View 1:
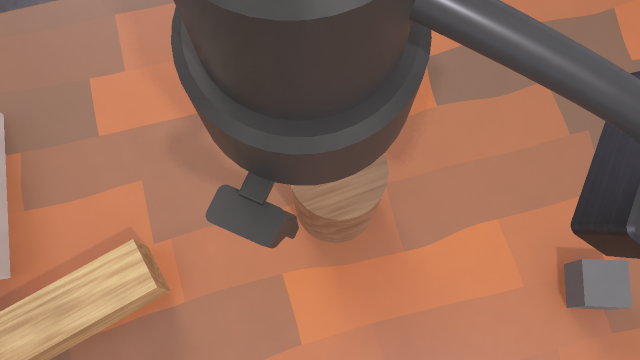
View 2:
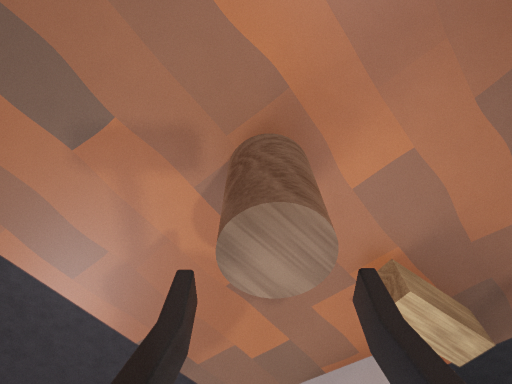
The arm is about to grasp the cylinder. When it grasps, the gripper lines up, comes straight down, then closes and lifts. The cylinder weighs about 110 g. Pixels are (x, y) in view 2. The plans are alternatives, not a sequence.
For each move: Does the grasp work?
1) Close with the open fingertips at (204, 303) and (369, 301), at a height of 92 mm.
No
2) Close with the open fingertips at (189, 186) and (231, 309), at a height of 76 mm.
No
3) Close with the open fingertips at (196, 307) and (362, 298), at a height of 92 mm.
No
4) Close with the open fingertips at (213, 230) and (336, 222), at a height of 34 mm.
Yes
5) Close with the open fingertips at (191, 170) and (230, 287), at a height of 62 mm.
No
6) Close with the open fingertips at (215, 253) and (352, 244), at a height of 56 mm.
Yes
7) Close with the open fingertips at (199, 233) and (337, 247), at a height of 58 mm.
Yes
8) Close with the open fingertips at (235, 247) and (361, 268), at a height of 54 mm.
No
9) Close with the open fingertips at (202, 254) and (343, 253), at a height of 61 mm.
Yes
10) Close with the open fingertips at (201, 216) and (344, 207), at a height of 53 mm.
Yes
